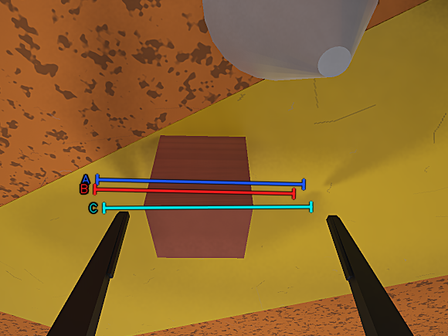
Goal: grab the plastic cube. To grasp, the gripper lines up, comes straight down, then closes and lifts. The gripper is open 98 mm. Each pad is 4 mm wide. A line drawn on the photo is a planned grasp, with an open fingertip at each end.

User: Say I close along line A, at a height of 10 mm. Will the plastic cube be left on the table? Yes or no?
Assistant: No
